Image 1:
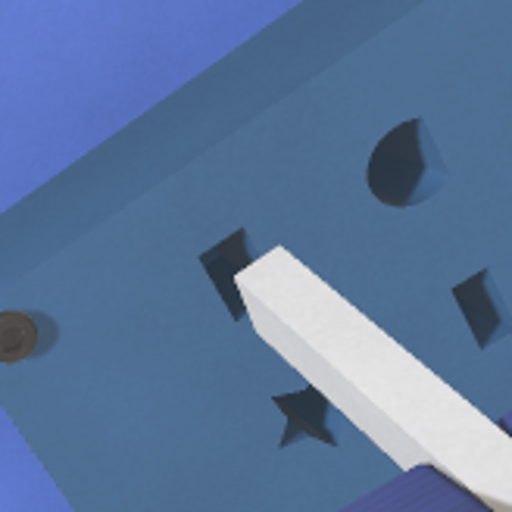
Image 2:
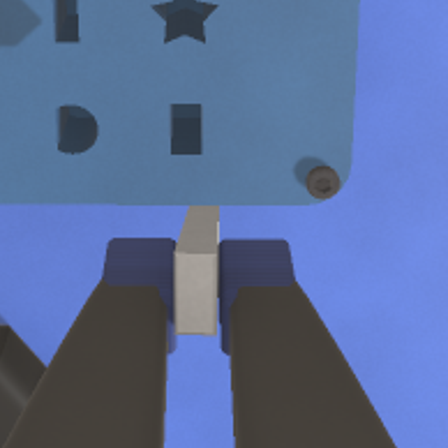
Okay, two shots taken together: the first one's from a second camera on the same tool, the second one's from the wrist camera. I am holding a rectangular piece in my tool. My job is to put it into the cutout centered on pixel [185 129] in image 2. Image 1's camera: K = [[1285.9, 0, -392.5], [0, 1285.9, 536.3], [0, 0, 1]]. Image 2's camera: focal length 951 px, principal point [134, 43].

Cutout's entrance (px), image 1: [239, 275]
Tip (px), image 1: [265, 288]
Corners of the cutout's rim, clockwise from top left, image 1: [197, 256], [243, 226], [280, 293], [235, 322]
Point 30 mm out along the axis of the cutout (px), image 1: [362, 355]
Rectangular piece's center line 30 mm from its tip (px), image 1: [465, 464]
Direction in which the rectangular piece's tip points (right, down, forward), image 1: [-0.24, -0.67, 0.70]
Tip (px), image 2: [204, 233]
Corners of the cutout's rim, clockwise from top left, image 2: [169, 104], [201, 103], [201, 154], [170, 154]
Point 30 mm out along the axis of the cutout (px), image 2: [184, 203]
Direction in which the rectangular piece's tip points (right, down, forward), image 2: [0.10, 0.05, 0.99]
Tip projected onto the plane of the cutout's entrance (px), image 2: [203, 173]
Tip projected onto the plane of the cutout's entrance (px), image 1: [180, 232]
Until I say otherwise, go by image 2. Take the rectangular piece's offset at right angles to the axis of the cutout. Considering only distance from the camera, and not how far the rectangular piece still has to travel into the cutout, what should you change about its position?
Move it closer to the camera
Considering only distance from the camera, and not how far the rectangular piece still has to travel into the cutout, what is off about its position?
It is too far from the camera
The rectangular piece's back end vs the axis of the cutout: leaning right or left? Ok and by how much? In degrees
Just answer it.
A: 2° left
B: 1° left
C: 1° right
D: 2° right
A
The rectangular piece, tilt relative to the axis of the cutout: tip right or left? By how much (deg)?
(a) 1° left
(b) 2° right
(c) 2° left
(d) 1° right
b
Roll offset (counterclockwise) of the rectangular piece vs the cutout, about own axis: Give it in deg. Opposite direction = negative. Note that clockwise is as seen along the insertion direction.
0
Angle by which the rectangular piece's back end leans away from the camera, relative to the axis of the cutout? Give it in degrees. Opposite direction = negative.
-21
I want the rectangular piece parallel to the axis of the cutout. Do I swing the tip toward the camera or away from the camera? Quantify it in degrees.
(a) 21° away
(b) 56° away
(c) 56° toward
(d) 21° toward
d
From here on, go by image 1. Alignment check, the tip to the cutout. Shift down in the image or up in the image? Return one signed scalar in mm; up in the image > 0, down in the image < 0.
-5
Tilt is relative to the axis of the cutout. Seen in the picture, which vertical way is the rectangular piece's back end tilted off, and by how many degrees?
Down, 16°
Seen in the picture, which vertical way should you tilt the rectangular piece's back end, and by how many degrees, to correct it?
Up, 16°
